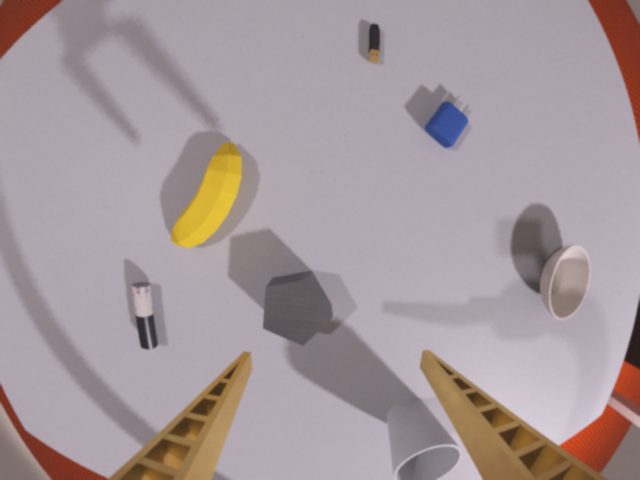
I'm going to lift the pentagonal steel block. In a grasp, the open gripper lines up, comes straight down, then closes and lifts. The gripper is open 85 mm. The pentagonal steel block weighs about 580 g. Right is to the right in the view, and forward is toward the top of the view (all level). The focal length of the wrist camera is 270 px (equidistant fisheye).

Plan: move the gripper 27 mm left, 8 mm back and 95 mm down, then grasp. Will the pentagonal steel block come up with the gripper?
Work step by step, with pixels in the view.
Open fingertips: (247, 309) and (349, 311)
Their height above the table: 27 mm
Way in: clear.
The fingers overlap it by 5 mm from their tips.
Width at the pads: 56 mm
Once gripped, the pads press on it head-on.
Weight: about 580 g
Center of mass: (296, 306), 2 mm horizontally from the middle of where it's gripped
The pads can hold that.
Answer: Yes.
